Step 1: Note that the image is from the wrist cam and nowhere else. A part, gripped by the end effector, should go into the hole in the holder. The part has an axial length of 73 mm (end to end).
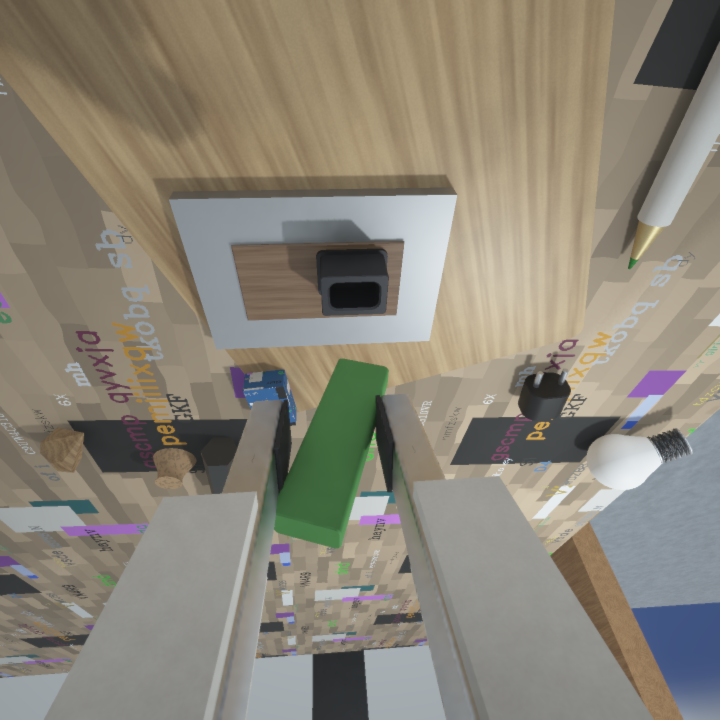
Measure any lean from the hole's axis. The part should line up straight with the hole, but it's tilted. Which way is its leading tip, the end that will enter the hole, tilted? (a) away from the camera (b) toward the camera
a
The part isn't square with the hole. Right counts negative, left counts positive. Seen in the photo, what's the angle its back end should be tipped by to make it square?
-18°
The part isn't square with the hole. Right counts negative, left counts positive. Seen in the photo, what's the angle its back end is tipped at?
18°
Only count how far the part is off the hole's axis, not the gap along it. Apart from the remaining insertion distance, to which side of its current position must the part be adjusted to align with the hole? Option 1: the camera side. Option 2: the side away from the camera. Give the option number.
2
